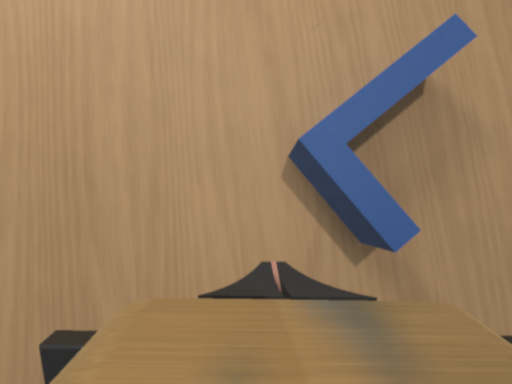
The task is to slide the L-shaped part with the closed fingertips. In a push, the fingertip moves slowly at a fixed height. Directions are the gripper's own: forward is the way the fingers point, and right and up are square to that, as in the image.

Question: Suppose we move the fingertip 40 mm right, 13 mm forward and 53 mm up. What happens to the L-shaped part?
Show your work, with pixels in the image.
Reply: The push goes from (273, 273) to (349, 168).
In the image, it goes mostly up.
The center of mass is at (366, 133). Projected to the push's height, it's at (378, 125).
The push's line passes through the center of mass.
Pushing up, through the center of mass, slides it with almost no turn.
Answer: It slides along with almost no turn.
